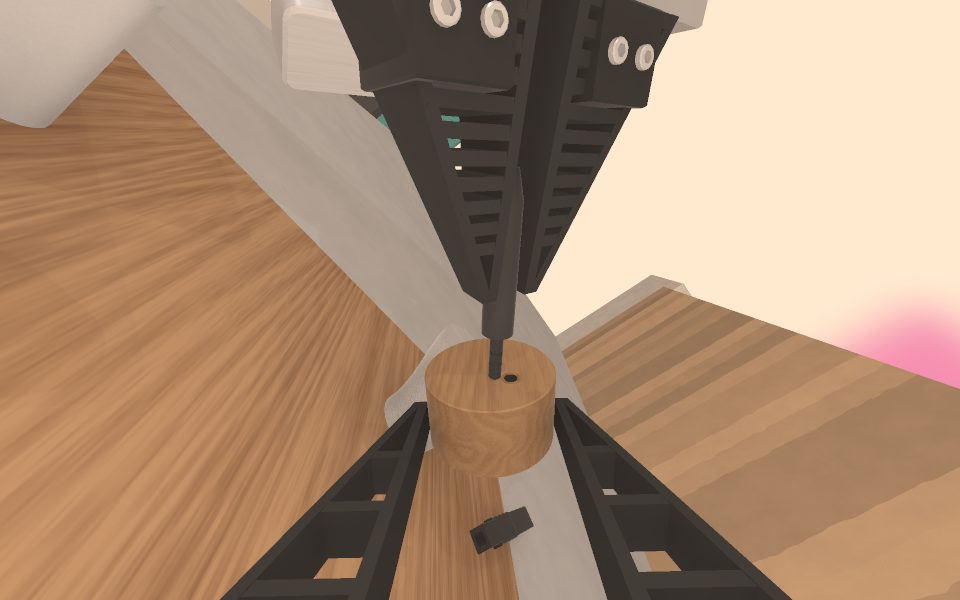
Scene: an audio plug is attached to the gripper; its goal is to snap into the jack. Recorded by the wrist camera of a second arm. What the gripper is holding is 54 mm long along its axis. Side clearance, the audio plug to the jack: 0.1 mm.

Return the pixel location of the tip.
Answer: (494, 377)
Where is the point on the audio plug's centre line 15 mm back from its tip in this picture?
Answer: (497, 328)
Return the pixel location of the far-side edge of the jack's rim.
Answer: (510, 374)
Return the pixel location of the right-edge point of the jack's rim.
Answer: (517, 378)
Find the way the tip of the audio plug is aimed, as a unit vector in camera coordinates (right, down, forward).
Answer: [-0.04, 0.92, 0.39]
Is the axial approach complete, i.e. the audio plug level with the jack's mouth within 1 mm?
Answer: Yes
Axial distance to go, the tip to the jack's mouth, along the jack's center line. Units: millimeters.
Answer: 0.2 mm
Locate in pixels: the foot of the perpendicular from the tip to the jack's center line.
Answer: (510, 377)
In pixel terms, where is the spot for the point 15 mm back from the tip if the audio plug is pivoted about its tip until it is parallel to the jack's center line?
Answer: (493, 328)
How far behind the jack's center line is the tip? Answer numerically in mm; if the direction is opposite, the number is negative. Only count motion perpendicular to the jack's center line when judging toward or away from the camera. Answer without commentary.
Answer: 0.2
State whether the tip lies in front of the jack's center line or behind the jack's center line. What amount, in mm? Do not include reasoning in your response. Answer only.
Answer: 0.2 mm behind
